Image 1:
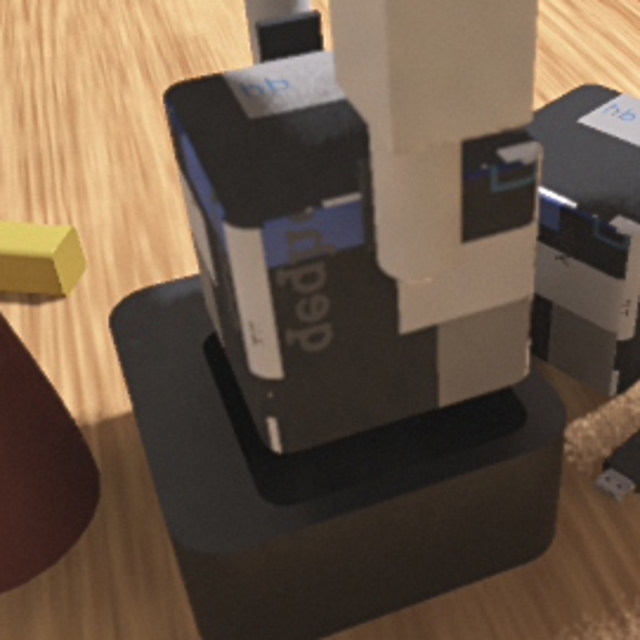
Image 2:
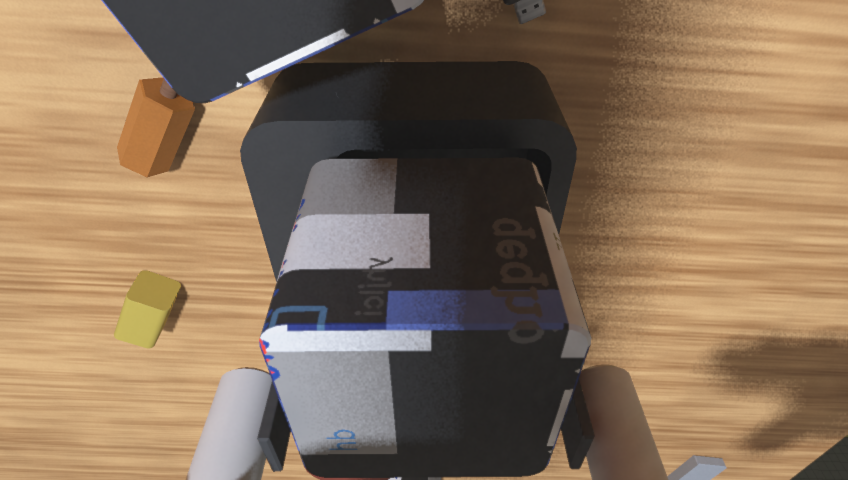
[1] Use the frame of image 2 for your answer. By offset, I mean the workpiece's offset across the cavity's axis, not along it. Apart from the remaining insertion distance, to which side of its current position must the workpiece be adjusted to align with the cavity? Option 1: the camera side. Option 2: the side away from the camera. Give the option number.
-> 2

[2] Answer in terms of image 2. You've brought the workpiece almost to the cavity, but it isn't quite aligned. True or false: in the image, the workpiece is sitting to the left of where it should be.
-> True

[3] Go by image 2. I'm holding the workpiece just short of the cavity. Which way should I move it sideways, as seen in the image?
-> Right.
